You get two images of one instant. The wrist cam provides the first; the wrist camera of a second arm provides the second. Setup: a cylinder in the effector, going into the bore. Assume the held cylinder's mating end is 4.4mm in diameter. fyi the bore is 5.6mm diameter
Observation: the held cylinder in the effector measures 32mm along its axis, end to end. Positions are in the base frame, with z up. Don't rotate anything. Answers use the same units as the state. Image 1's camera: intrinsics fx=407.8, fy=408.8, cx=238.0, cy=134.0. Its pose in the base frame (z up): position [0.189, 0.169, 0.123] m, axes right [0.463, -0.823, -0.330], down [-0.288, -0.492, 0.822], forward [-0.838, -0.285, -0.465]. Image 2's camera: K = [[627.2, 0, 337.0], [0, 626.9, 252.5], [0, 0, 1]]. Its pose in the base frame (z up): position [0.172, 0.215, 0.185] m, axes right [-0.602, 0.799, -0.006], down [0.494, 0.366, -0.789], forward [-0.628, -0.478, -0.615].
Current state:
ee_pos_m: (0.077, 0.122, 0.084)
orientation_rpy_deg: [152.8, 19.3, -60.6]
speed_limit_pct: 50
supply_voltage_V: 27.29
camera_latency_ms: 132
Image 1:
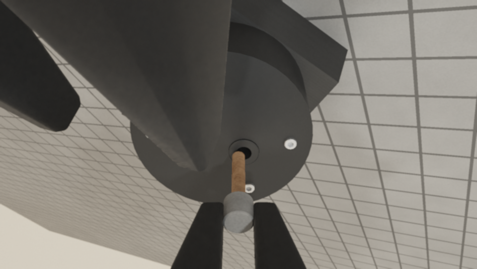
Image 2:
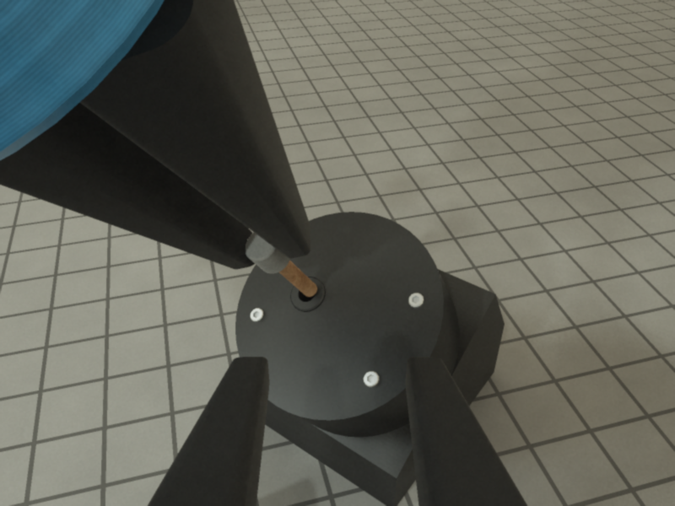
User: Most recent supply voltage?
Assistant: 27.29 V
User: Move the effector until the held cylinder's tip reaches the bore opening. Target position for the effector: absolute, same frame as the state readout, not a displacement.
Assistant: (0.077, 0.121, 0.082)
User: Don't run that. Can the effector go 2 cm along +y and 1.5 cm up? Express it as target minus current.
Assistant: (0.000, 0.020, 0.015)
